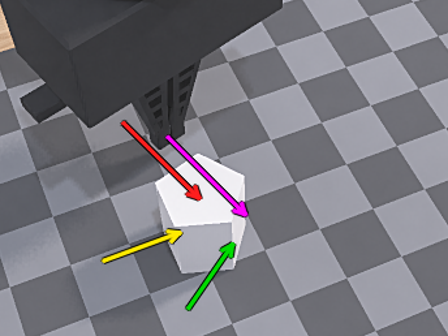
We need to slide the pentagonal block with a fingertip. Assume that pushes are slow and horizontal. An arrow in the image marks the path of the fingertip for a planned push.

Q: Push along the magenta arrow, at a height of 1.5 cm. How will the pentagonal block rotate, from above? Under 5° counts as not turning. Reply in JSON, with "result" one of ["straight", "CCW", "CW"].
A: {"result": "CW"}
